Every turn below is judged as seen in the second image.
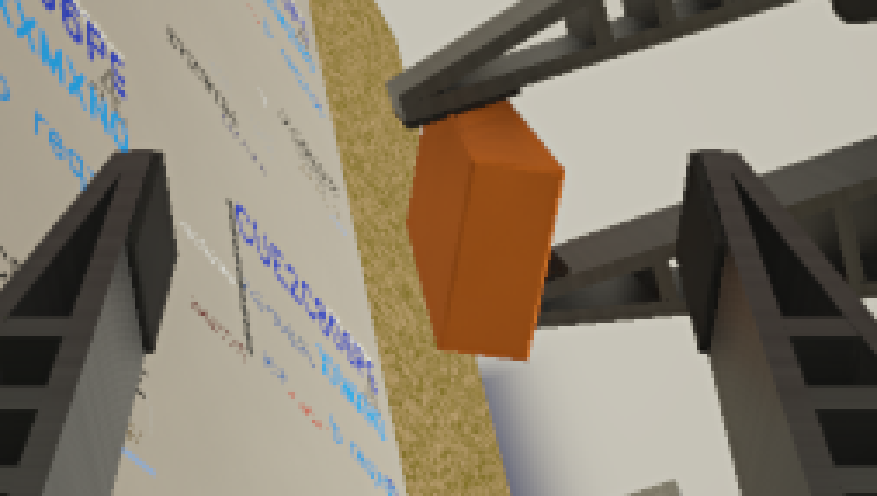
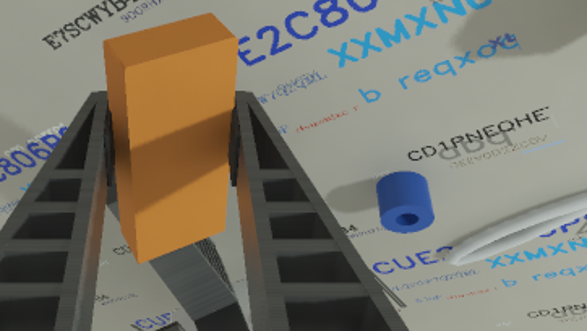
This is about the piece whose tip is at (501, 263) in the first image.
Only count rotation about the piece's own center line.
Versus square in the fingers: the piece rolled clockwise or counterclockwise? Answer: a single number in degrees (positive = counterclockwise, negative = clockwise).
25

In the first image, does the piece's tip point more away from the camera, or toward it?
toward
